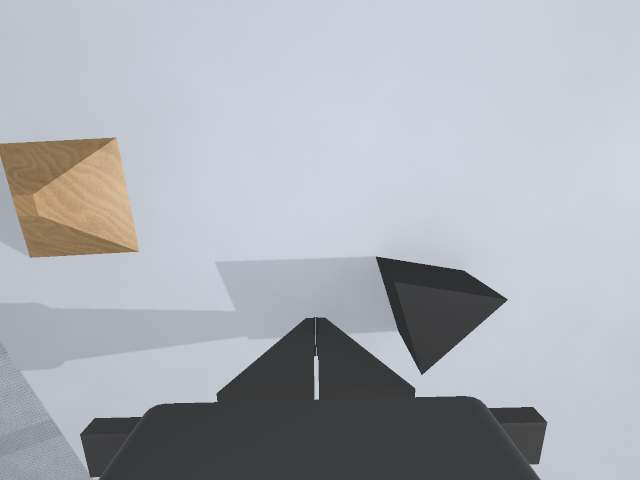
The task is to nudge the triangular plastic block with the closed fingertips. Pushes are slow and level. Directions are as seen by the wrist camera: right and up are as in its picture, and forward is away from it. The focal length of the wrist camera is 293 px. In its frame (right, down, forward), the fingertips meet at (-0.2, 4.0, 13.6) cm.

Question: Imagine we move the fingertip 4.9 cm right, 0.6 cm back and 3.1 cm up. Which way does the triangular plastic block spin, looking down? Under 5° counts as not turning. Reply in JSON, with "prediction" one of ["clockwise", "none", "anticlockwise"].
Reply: {"prediction": "clockwise"}

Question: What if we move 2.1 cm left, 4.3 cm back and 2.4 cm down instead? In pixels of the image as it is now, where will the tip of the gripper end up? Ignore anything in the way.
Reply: (247, 441)
